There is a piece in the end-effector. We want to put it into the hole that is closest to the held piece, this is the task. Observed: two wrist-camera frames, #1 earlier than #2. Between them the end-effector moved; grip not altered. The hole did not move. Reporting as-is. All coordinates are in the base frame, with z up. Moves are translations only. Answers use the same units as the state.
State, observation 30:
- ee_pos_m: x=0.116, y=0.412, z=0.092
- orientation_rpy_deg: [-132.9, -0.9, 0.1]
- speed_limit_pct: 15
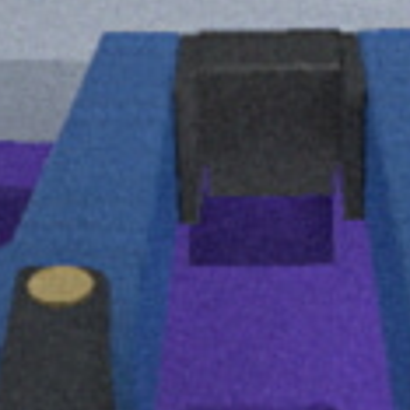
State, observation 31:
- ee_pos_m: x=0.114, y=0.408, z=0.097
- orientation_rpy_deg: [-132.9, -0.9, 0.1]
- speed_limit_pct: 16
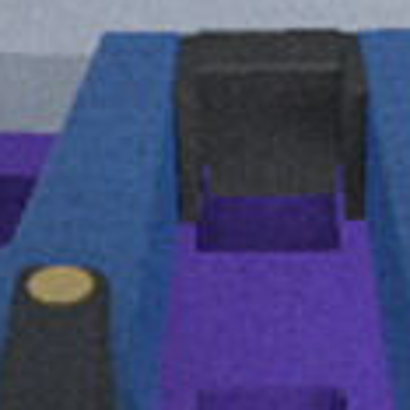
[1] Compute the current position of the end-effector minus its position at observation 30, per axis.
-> x=-0.002, y=-0.004, z=0.005
